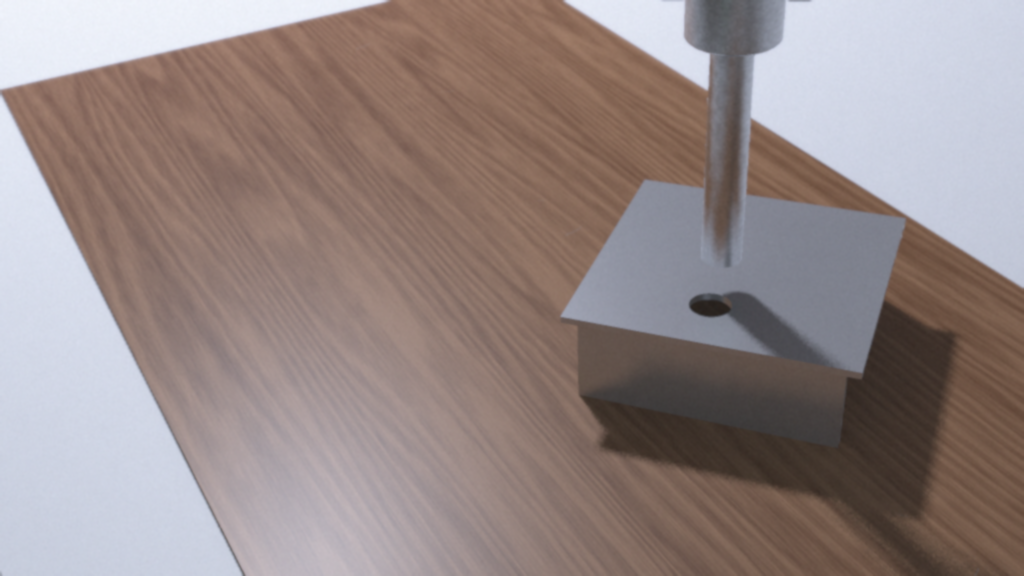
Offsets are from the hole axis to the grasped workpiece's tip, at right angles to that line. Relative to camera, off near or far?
Far
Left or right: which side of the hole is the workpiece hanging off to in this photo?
right
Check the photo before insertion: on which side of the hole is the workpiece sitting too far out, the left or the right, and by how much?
The right, 2.0 mm
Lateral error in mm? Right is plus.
2.0 mm
